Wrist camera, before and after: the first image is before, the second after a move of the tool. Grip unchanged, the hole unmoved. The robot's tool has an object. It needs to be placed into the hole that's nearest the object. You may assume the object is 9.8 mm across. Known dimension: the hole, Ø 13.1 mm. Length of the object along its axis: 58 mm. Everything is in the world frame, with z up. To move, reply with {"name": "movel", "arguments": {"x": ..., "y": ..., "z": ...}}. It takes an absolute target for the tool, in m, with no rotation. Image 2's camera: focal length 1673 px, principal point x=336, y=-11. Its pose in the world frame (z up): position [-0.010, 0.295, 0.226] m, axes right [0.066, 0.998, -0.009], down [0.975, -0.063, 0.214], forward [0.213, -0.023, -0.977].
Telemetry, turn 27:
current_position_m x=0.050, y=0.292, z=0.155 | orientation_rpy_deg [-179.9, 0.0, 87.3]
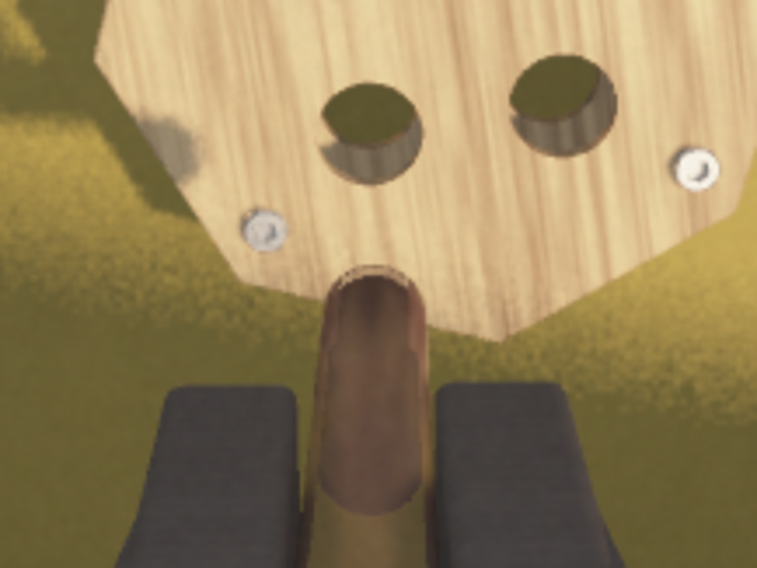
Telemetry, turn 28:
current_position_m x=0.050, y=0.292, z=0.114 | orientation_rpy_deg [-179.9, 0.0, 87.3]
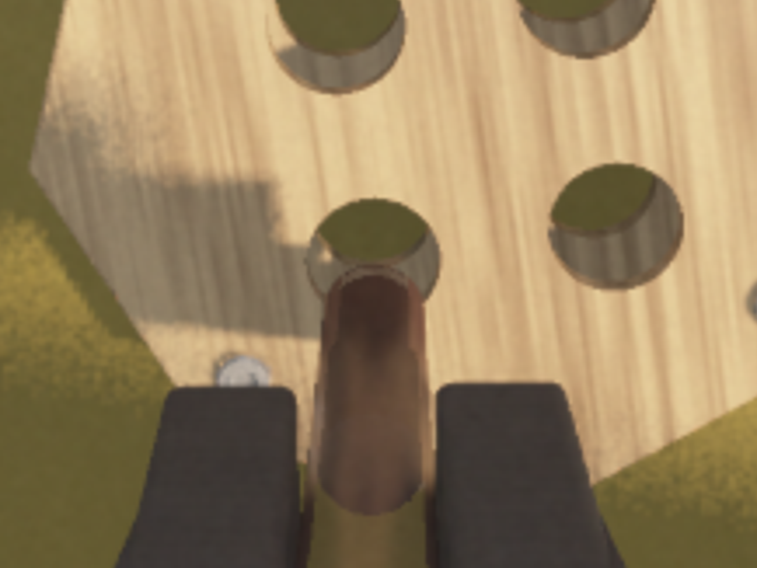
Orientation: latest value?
[-179.9, 0.0, 87.3]
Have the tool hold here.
{"name": "movel", "arguments": {"x": 0.050, "y": 0.292, "z": 0.114}}
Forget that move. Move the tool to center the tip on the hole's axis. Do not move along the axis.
{"name": "movel", "arguments": {"x": 0.046, "y": 0.292, "z": 0.114}}
